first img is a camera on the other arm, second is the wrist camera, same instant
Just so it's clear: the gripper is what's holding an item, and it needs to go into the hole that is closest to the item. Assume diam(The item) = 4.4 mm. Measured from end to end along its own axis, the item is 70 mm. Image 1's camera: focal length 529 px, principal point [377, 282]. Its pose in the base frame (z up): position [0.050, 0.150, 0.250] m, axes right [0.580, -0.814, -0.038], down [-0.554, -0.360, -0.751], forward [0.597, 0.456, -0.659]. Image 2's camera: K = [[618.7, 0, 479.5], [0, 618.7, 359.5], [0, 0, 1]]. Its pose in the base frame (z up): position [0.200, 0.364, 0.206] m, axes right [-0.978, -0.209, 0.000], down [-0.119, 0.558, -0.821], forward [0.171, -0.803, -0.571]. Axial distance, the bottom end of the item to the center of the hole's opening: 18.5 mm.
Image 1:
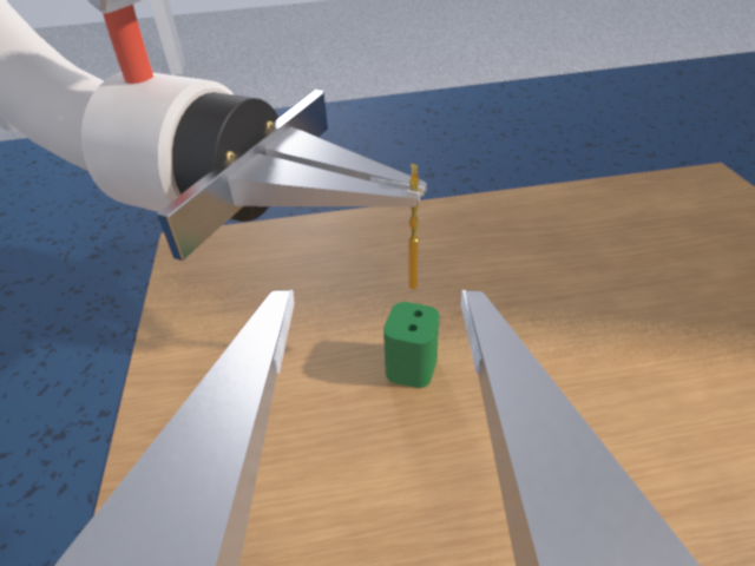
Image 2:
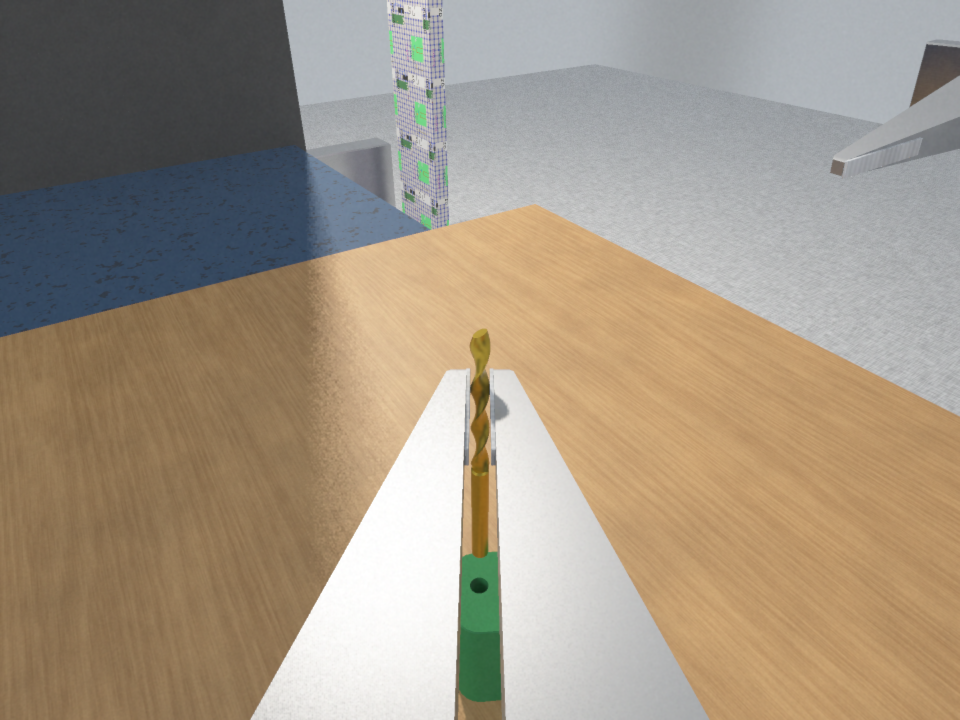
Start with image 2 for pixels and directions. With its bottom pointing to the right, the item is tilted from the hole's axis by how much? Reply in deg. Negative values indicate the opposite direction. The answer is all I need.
0
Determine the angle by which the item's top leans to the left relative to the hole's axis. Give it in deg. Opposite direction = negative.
0
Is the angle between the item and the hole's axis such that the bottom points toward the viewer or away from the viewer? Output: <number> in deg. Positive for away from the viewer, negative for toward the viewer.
0
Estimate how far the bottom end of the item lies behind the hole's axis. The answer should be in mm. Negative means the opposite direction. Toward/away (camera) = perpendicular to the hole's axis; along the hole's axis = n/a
-2.8
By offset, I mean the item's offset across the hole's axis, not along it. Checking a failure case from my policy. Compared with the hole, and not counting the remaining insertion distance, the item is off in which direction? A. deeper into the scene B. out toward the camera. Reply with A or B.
B
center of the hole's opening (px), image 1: [417, 313]
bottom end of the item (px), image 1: [413, 287]
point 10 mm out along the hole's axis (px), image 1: [418, 300]
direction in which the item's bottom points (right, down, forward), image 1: [0.04, 0.75, 0.66]
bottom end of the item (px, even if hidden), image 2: [480, 552]
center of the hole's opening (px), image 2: [479, 585]
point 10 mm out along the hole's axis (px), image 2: [479, 563]
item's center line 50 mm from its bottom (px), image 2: [480, 407]
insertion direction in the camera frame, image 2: [0.00, 0.82, 0.57]
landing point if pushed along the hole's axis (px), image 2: [480, 593]
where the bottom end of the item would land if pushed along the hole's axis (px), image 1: [412, 312]
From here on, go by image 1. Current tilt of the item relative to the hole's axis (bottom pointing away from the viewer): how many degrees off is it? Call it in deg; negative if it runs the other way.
0
